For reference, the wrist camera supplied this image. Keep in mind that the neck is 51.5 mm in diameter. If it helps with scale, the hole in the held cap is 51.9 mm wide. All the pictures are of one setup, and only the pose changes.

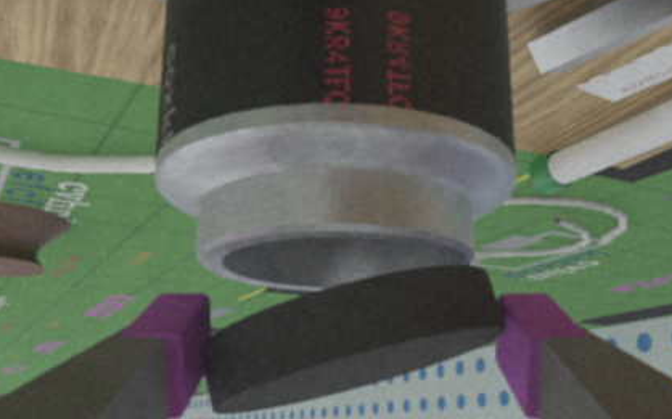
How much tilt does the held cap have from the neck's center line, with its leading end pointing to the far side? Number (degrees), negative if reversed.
2
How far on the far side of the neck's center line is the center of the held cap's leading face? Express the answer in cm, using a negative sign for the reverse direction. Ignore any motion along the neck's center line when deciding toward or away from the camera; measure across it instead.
0.29
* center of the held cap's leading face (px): [345, 315]

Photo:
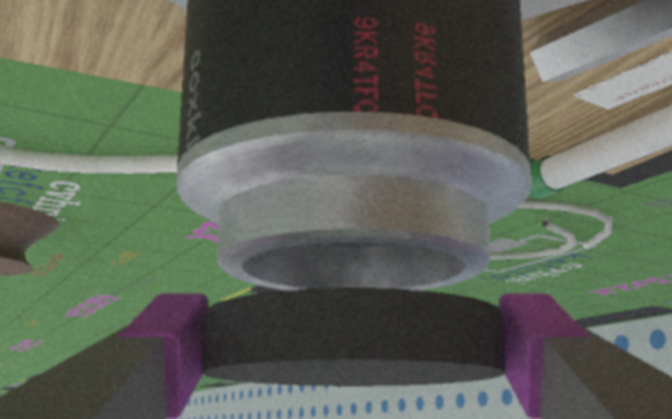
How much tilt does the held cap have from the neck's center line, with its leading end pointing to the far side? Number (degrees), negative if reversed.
0
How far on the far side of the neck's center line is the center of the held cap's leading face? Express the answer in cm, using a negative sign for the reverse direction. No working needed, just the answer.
0.00
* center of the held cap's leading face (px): [353, 315]

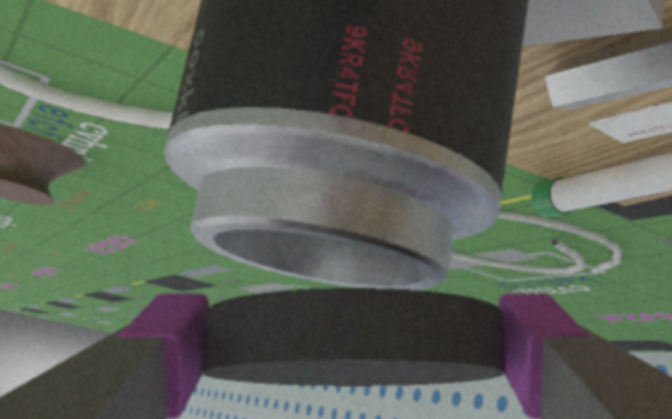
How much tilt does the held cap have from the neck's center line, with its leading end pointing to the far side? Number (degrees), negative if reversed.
2
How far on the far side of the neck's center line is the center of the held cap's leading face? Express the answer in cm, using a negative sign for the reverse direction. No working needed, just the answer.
-0.69
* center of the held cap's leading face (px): [353, 315]

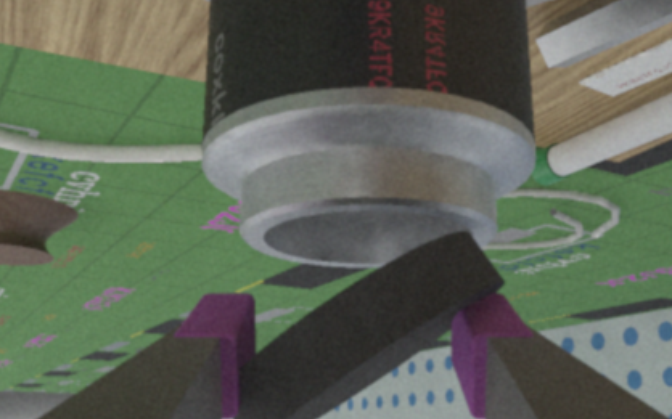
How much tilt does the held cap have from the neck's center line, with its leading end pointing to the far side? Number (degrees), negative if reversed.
1
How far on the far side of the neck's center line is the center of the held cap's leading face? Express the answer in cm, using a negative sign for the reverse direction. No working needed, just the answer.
-0.73
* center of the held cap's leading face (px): [348, 317]

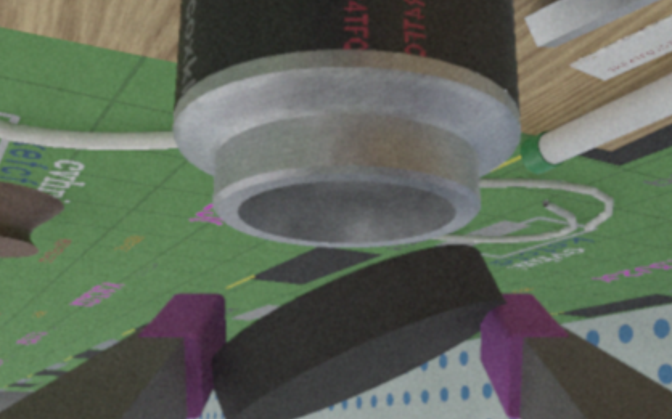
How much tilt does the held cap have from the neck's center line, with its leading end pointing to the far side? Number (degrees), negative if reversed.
4
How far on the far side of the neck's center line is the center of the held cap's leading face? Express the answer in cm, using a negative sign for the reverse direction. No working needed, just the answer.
0.00
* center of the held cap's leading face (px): [346, 315]

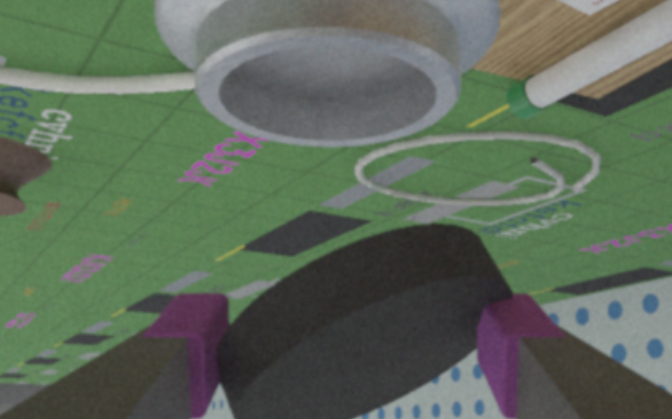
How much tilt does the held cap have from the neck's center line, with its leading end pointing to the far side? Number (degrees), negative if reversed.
15
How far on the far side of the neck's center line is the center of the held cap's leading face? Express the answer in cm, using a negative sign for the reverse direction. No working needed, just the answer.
0.58
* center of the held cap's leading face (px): [353, 312]
